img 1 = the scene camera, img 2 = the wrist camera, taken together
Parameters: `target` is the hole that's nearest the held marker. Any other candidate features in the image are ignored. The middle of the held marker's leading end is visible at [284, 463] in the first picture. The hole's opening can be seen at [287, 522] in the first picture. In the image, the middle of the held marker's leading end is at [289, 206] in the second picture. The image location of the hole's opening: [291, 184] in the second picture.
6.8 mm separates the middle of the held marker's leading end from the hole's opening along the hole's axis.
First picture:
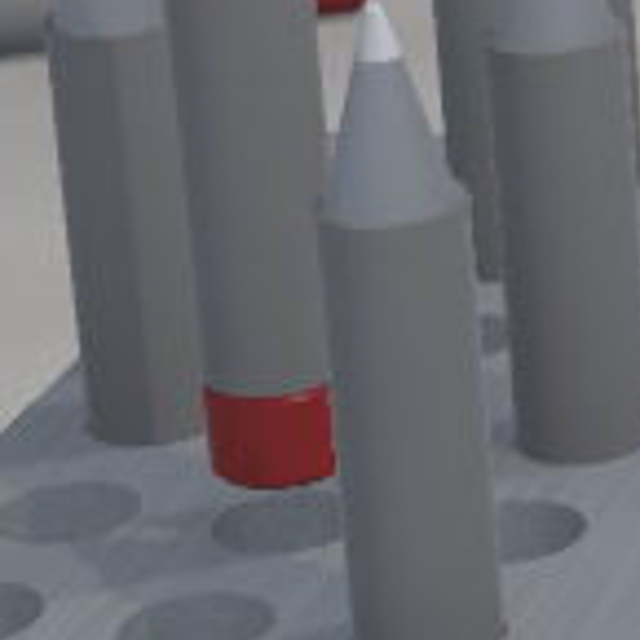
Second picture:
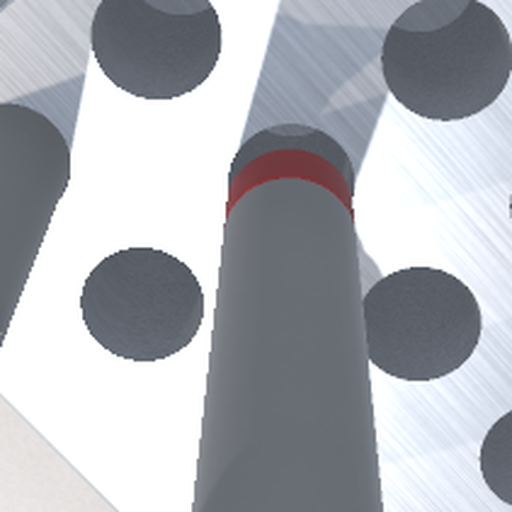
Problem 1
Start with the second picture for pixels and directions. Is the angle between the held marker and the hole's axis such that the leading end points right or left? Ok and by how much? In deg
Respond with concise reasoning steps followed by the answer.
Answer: Leading end at [289, 206]
50 mm back along its center line: [288, 407]
If it were straight, that would be at [287, 407]
The difference has a component of 0.6 px right
At about 11.3 px/mm, that's 0.6 / 11.3 = 0.1 mm
Its tail end leans asin(0.1 / 50) = 0° that way
=> 0°
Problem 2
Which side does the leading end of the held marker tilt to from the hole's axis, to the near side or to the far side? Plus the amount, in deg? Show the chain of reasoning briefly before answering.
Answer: If it were straight, the held marker would be seen about 21° from end-on
It's seen about 21° from end-on
Its tail end leans 21 - 21 = 0°
=> 0°
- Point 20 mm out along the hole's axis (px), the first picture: [270, 349]
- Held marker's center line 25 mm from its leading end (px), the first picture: [262, 245]
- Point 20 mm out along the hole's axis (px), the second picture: [290, 247]
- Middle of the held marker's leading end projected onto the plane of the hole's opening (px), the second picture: [289, 186]
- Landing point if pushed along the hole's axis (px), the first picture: [290, 522]
